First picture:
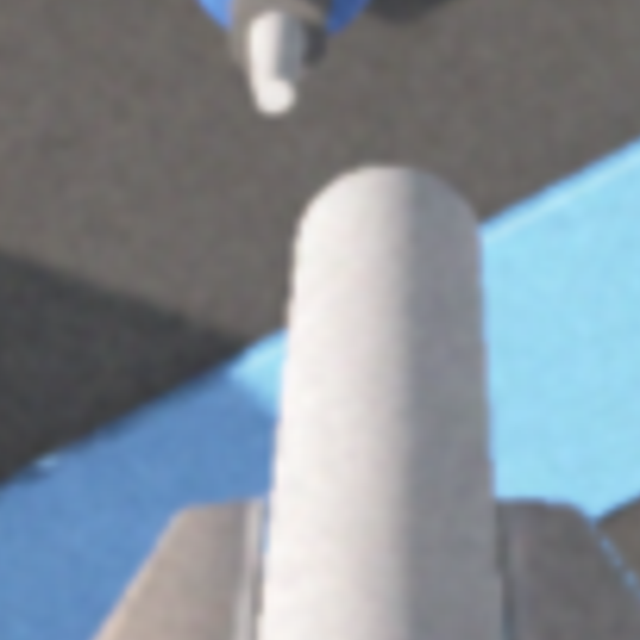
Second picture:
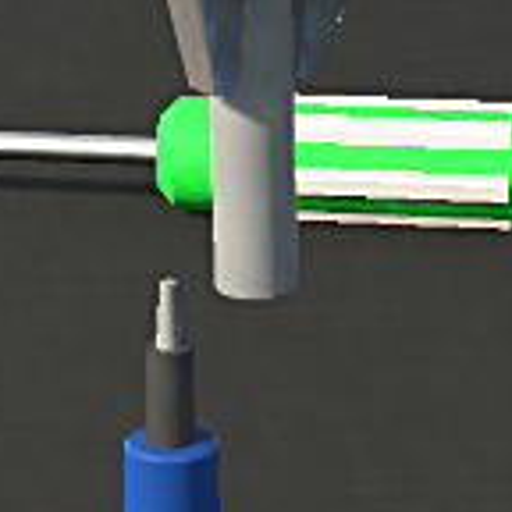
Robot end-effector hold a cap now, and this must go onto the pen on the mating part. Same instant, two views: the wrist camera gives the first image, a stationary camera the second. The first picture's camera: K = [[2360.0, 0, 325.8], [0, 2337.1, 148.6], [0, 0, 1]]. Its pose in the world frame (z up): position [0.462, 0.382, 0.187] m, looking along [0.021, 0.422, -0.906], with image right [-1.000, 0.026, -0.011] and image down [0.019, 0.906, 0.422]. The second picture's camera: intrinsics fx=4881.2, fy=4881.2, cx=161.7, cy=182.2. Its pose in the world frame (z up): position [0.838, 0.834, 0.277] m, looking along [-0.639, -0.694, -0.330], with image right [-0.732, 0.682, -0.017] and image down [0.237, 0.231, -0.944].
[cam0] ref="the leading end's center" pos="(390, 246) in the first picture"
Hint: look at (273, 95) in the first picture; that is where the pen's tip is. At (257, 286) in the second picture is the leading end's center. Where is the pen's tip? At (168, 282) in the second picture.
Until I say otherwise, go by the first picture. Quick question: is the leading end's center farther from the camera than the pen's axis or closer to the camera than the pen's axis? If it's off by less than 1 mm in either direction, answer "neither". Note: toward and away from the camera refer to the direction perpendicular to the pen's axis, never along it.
Farther
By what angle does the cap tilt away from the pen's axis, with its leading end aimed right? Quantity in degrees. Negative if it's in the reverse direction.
+1
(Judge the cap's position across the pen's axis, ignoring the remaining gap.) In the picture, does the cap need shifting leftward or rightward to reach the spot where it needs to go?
It needs shifting leftward.
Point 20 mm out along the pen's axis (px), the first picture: (260, 270)
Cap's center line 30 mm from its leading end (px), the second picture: (250, 47)
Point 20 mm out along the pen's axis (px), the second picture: (165, 123)
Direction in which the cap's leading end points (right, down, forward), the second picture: [0.03, 0.94, 0.35]
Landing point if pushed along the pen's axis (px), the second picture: (257, 288)
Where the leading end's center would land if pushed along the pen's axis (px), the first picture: (390, 243)
